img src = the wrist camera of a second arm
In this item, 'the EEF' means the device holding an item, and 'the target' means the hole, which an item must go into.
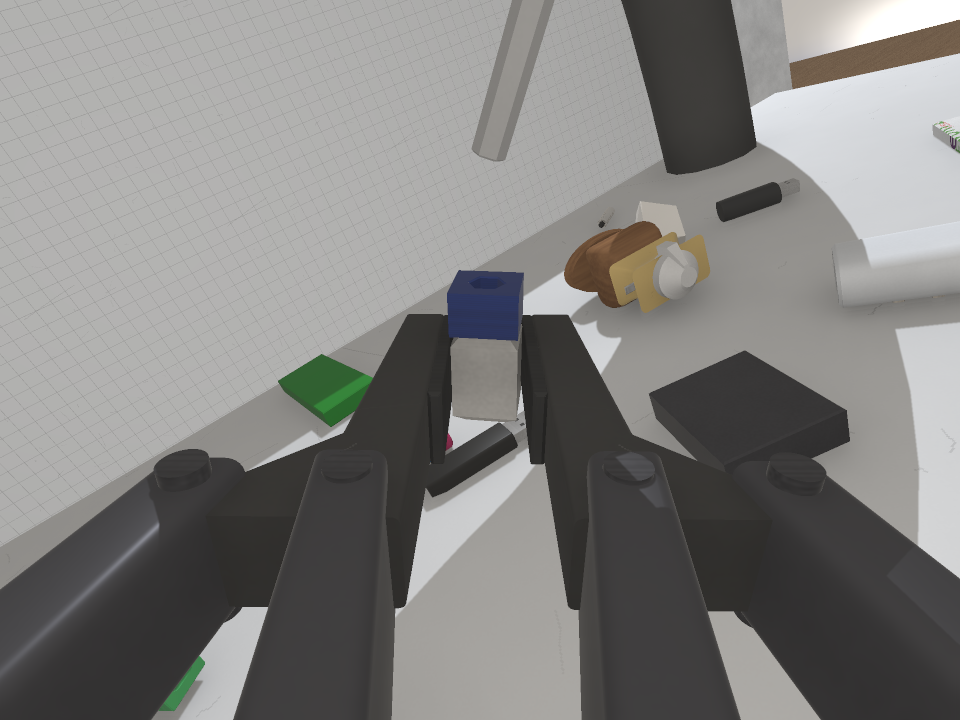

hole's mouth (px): [486, 282]
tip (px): [487, 156]
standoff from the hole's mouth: 17.6 mm
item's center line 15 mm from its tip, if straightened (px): [486, 38]
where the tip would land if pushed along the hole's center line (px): [488, 269]
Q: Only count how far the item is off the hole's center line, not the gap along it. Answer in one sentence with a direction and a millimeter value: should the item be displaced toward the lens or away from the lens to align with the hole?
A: It should be displaced 5.7 mm toward the lens.
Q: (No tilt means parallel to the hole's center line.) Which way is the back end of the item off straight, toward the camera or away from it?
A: Toward the camera, by 3.4°.
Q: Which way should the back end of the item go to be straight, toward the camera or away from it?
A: Away from the camera, by 3.4°.
